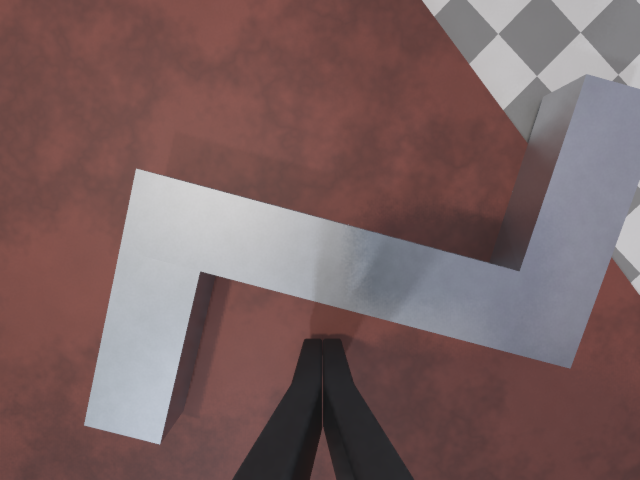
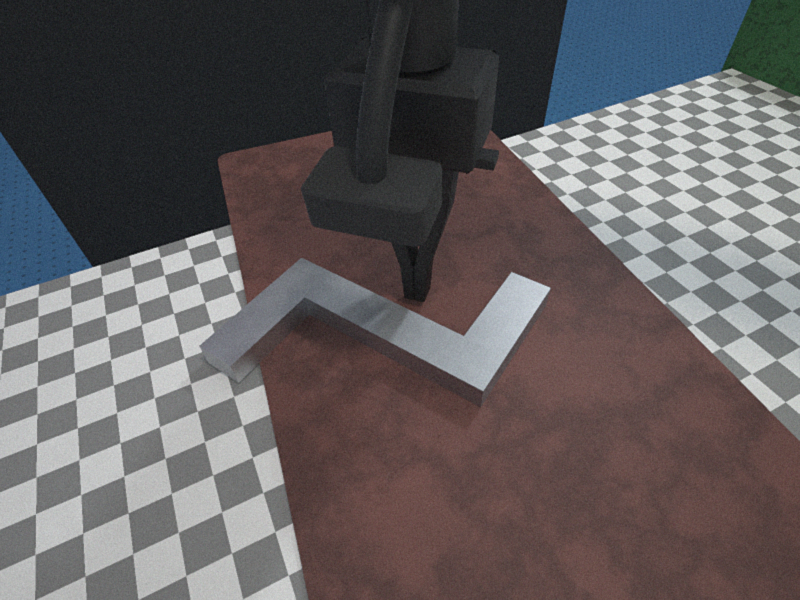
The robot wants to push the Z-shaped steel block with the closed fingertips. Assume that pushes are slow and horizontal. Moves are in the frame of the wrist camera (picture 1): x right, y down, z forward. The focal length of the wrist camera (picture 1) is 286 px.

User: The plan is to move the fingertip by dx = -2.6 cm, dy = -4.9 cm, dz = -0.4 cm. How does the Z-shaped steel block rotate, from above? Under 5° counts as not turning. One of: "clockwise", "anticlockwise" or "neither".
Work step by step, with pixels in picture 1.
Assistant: The push goes from (322, 357) to (257, 239).
In picture 1, it goes mostly up.
The center of mass is at (356, 266).
The push's line passes left of the center of mass.
Pushing up, left of the center of mass, turns it clockwise.
Answer: clockwise

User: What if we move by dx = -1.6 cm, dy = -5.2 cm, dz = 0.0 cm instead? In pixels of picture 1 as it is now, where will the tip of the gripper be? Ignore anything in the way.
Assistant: (283, 230)
